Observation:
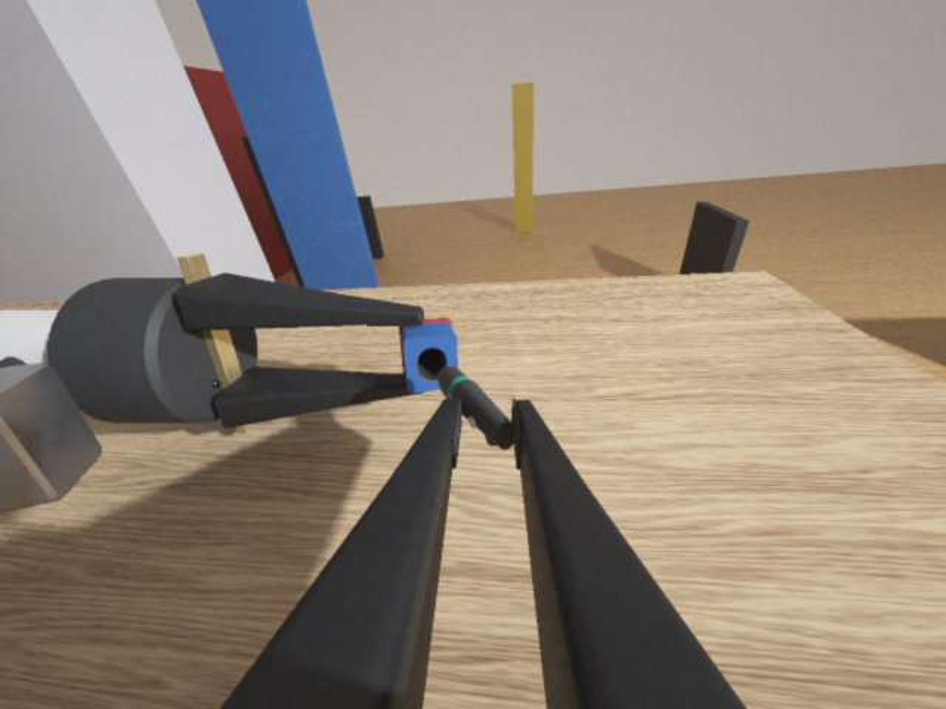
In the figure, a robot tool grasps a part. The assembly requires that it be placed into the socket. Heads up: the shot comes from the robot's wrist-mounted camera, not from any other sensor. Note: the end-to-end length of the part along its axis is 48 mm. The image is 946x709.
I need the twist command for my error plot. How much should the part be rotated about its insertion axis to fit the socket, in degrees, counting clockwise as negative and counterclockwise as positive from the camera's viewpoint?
-17°
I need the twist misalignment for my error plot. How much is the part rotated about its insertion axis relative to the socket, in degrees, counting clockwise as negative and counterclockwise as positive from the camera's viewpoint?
17°
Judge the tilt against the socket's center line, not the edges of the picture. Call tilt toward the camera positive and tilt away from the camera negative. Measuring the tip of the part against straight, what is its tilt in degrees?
+11°
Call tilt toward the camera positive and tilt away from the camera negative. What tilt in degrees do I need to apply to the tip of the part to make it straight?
-11°
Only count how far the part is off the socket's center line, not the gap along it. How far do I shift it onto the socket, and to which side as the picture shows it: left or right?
4.9 mm to the left
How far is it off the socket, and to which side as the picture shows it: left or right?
4.9 mm to the right
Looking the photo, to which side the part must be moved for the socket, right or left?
Left
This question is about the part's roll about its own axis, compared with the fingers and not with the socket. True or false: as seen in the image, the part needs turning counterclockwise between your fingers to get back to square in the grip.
False
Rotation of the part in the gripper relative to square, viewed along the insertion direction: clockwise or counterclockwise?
Counterclockwise
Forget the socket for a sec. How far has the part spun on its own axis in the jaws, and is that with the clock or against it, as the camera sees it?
14 degrees against the clock
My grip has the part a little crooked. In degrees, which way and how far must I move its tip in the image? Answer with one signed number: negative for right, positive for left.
-18°
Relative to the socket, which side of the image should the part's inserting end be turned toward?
Right
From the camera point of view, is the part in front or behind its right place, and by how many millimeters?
In front, 2.3 mm
